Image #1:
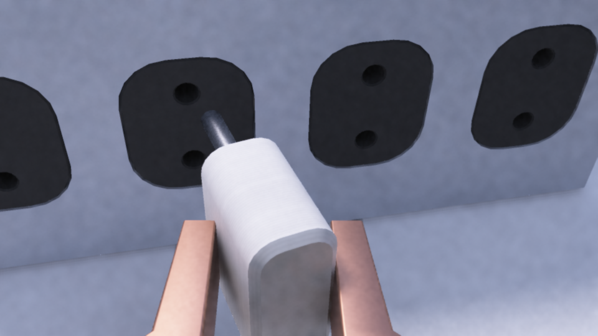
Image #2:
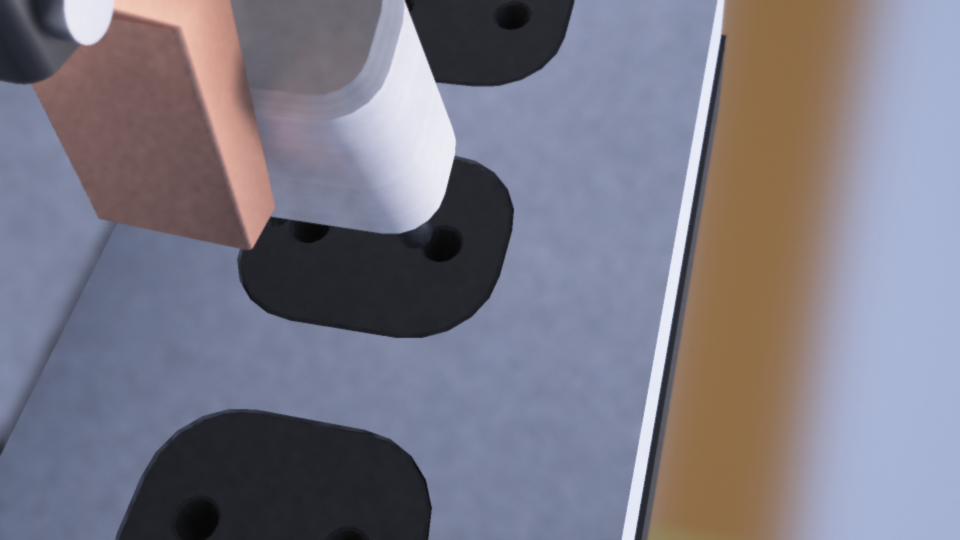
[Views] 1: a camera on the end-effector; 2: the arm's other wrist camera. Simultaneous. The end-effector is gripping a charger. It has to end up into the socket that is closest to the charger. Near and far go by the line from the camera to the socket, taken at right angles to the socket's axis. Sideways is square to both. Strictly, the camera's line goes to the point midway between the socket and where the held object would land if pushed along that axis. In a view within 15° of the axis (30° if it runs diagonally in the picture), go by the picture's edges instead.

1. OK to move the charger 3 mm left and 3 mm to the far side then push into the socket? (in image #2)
Not yet. That move goes the wrong way. Tilt the charger's back end 6 degrees right and 10 degrees to the far side, pivoting on its tip. Move the charger 3 mm right and 3 mm to the far side. Then guide it straight in.
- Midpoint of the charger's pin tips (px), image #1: (213, 152)
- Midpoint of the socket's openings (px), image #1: (190, 128)
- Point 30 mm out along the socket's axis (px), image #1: (203, 222)
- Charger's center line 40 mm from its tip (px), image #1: (282, 284)
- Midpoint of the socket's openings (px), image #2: (374, 234)
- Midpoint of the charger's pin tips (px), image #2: (345, 223)
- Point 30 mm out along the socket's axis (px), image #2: (317, 86)
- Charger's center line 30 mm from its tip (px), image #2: (264, 108)
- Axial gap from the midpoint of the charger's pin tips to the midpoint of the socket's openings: 9 mm
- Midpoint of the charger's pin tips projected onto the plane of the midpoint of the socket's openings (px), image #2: (360, 258)
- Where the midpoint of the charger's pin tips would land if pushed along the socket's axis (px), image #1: (208, 128)
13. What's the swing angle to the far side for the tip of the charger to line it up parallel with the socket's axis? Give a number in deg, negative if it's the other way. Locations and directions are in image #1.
-1
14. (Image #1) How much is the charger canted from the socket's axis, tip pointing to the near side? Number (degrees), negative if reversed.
-1
